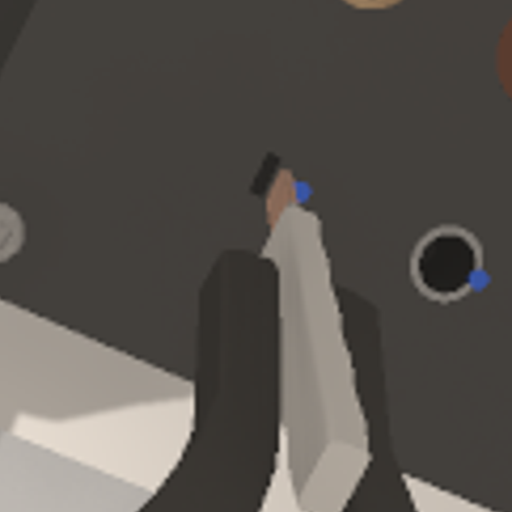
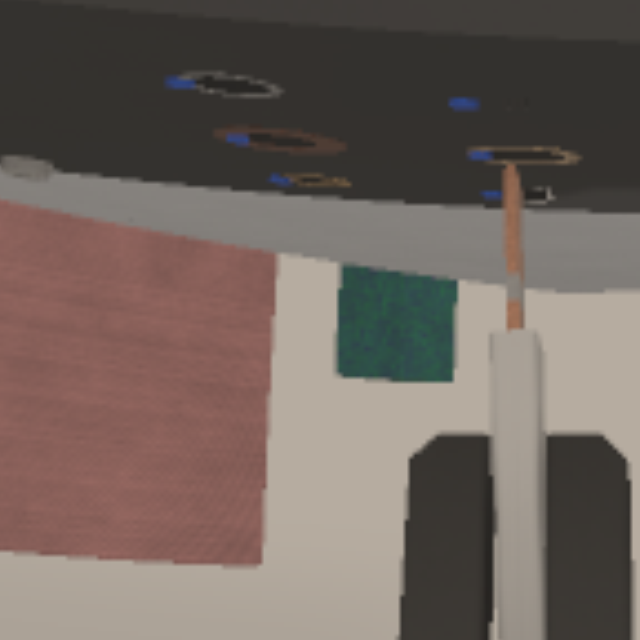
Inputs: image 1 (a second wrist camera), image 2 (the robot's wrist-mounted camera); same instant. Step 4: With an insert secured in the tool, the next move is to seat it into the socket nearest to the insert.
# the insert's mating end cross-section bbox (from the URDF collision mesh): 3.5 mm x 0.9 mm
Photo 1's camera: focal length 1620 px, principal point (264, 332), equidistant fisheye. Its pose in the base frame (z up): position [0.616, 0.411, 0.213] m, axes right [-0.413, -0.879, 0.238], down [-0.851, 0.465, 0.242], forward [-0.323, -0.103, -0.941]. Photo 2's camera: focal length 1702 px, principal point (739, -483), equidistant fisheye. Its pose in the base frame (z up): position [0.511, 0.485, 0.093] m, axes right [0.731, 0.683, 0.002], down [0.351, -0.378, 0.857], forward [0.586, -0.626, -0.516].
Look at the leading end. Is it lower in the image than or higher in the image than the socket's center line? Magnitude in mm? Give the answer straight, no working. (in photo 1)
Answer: 0.0 mm
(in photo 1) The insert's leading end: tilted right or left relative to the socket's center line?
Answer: Right
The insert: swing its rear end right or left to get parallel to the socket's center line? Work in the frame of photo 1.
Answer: Right
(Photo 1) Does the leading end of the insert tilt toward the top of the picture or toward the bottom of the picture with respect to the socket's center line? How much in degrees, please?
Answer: Up, 12.4°
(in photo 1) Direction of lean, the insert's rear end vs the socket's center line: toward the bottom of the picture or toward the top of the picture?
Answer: Down
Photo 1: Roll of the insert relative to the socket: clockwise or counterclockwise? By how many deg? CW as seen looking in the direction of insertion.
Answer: Counterclockwise, 4.3°
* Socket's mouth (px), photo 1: (265, 175)
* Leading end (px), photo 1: (278, 183)
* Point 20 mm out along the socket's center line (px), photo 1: (325, 212)
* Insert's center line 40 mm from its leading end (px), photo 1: (318, 402)
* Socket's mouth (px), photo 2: (515, 103)
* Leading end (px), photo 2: (513, 171)
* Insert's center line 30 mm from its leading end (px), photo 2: (525, 595)
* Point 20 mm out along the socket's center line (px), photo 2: (506, 387)
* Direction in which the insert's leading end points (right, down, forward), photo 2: [-0.08, -0.69, 0.72]
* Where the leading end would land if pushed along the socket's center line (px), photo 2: (515, 103)
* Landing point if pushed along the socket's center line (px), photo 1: (265, 175)
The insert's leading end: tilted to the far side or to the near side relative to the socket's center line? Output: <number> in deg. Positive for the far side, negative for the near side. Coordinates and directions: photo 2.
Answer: 15.8
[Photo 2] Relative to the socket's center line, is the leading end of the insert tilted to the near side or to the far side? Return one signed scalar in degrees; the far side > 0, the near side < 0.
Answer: 15.8
